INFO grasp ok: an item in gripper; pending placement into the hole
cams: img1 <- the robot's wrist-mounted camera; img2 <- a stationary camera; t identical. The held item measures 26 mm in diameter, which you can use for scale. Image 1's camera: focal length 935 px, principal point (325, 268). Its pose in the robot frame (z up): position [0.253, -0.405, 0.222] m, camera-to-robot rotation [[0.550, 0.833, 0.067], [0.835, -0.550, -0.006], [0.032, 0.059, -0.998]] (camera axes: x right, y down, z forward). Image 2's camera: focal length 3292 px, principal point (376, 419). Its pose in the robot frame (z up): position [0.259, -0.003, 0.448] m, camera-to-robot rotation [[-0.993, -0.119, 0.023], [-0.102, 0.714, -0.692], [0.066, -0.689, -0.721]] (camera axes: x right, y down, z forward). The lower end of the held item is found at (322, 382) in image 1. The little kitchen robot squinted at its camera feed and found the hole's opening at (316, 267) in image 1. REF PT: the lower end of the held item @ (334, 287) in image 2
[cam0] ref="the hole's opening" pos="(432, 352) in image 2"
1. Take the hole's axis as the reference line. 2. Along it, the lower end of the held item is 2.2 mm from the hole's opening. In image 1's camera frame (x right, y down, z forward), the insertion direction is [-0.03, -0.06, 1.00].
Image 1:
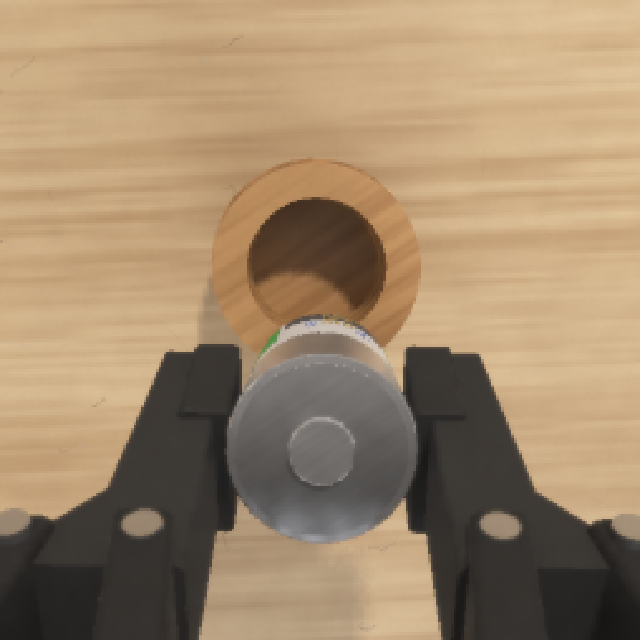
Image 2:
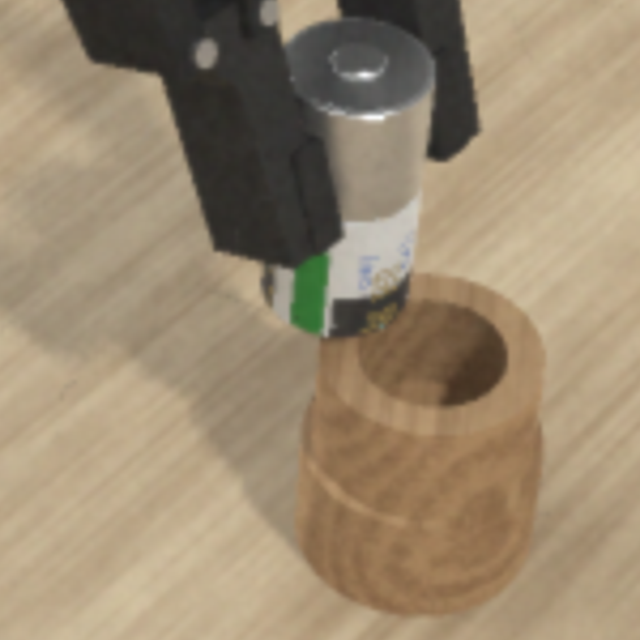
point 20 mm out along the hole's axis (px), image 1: (319, 275)
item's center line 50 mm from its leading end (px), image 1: (321, 449)
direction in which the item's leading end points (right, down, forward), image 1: [0.00, -0.06, 1.00]
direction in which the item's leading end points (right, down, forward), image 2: [-0.09, 0.71, 0.70]
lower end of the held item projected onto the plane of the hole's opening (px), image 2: (334, 296)
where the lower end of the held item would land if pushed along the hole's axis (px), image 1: (322, 380)

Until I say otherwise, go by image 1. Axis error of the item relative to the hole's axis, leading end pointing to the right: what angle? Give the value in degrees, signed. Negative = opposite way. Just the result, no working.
+2

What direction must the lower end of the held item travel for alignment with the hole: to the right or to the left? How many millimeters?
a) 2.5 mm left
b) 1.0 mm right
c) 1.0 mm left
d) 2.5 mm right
c

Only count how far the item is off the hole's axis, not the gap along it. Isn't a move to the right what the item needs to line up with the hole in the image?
No

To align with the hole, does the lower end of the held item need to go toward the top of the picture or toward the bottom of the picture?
up

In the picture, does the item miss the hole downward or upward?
It misses downward in the picture.
